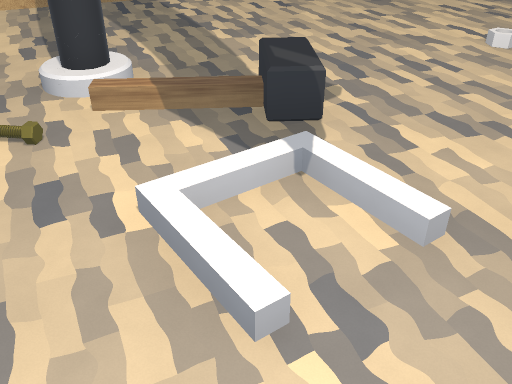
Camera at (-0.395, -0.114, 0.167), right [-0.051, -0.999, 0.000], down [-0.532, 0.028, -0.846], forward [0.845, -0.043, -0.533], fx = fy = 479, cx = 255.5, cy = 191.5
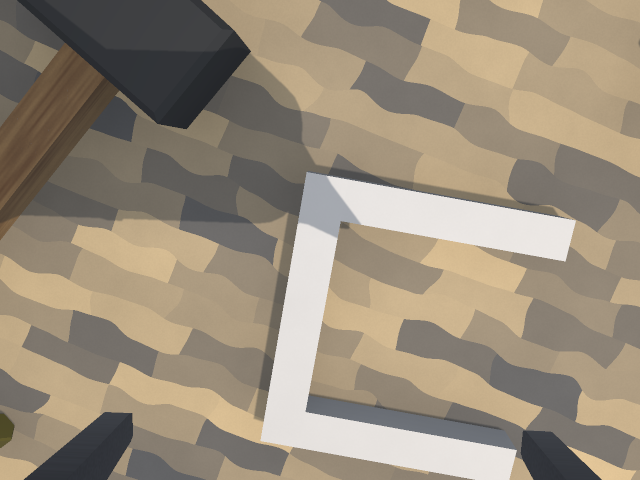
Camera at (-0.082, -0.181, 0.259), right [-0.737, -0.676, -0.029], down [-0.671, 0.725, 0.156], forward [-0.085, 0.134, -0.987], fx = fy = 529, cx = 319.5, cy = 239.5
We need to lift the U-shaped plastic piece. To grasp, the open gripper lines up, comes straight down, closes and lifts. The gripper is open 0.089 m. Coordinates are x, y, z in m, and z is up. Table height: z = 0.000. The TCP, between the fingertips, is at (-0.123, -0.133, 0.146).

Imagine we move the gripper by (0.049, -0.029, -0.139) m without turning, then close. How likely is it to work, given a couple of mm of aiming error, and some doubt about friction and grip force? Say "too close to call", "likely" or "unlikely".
unlikely

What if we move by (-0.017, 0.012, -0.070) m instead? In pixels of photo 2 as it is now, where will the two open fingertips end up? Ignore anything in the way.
(220, 381) and (464, 391)
